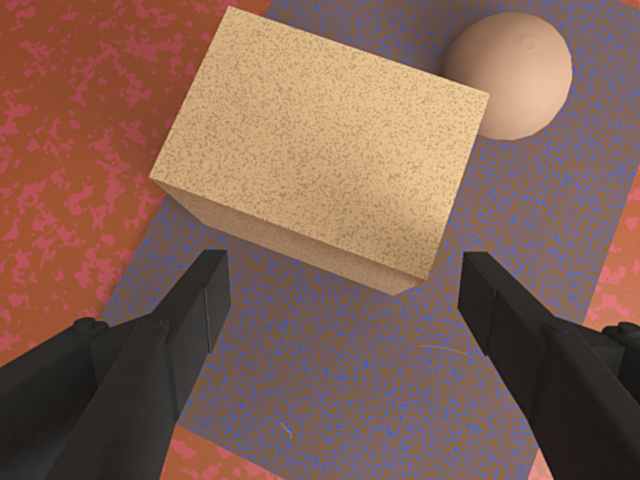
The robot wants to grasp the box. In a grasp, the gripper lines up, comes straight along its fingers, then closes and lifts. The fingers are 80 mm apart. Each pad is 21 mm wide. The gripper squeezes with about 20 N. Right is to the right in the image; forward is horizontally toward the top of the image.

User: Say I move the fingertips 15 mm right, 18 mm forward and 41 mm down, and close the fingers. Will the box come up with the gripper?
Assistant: No

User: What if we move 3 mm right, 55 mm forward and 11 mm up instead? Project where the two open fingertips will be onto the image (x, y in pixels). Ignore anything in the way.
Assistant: (238, 116) and (469, 117)

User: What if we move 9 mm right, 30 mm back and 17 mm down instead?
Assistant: (259, 364) and (474, 366)

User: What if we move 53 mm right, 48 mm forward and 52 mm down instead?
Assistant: (365, 189) and (533, 190)

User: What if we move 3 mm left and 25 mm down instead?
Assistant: (234, 284) and (434, 286)

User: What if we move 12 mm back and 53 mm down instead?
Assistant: (251, 316) and (427, 318)

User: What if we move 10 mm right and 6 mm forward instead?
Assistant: (258, 262) and (487, 264)
